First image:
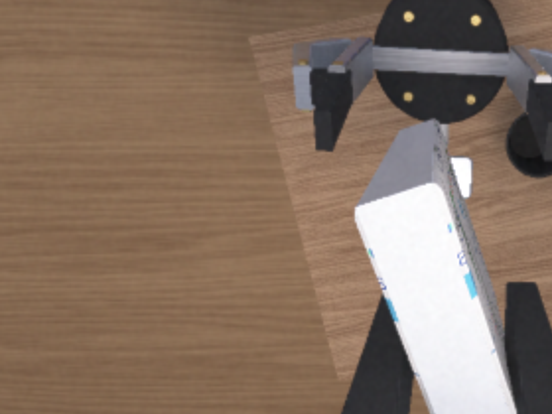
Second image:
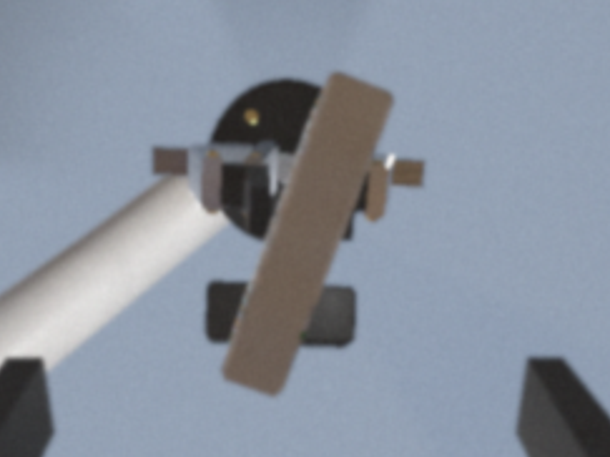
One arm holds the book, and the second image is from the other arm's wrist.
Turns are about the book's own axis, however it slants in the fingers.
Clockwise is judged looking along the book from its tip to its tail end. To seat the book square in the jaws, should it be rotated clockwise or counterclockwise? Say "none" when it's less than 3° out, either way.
counterclockwise
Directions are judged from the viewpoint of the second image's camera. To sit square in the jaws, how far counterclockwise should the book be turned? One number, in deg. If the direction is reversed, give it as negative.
17.8
